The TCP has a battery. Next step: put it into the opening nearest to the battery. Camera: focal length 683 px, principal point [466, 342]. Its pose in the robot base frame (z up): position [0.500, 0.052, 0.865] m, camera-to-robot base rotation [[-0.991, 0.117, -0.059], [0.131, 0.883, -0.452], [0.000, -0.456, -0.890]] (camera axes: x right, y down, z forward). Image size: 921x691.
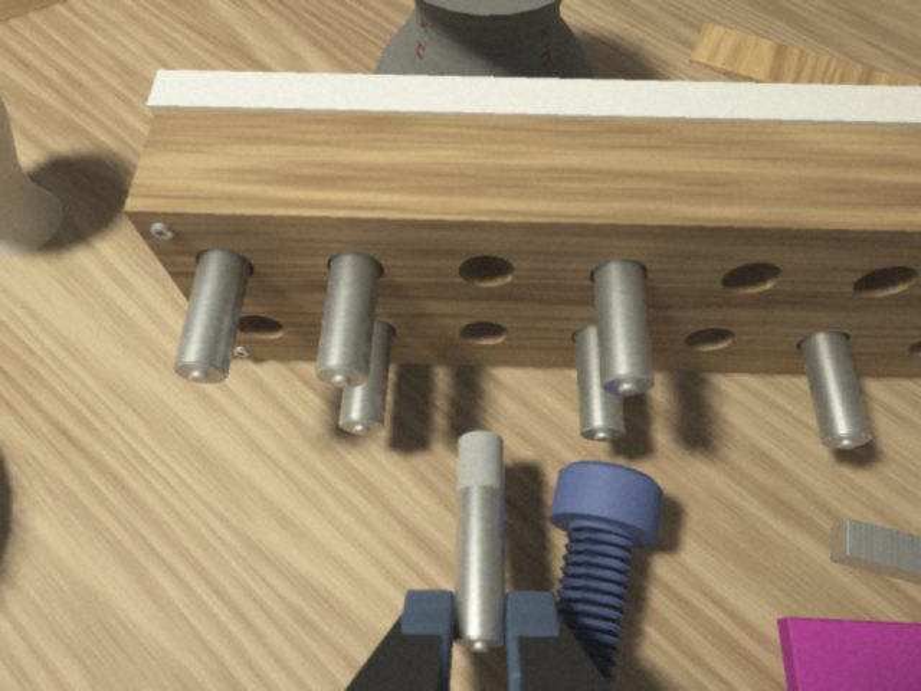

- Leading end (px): [481, 440]
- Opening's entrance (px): [483, 333]
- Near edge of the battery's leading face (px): [481, 430]
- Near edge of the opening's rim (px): [484, 321]
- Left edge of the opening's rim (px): [459, 332]
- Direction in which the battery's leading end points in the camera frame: [0.02, -0.82, 0.57]
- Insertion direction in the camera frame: [0.03, -0.89, 0.46]
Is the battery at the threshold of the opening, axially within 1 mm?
No
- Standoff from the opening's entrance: 28 mm
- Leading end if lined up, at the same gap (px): [481, 440]
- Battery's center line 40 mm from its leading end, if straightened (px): [476, 626]
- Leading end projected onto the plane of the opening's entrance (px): [483, 333]
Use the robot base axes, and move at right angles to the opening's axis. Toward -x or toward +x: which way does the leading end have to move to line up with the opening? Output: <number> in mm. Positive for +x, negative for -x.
0
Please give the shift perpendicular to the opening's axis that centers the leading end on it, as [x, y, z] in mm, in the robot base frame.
[-0.1, 0.0, -0.1]
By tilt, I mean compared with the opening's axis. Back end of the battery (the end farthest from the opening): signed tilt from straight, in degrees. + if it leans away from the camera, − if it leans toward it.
-8°
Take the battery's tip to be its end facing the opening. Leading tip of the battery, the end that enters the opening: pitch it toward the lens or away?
Toward the lens
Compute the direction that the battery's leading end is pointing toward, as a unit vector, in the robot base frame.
[-0.15, -0.98, -0.13]
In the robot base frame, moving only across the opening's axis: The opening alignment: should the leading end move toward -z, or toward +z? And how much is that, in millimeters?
0 mm
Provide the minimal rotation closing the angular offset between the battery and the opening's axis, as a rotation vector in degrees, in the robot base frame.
[-8, 1, -1]
